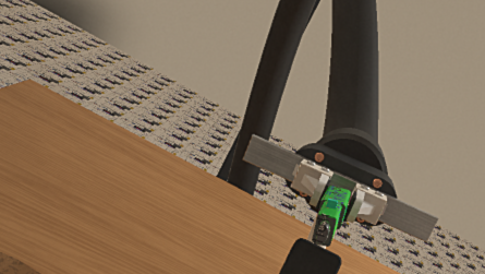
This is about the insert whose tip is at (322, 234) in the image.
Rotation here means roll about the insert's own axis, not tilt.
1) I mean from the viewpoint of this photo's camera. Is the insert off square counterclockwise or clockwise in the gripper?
Counterclockwise
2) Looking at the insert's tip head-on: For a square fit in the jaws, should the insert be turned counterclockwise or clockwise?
Clockwise
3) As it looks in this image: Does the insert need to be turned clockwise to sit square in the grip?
Yes
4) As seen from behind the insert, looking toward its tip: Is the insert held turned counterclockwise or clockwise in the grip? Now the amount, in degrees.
11 degrees clockwise
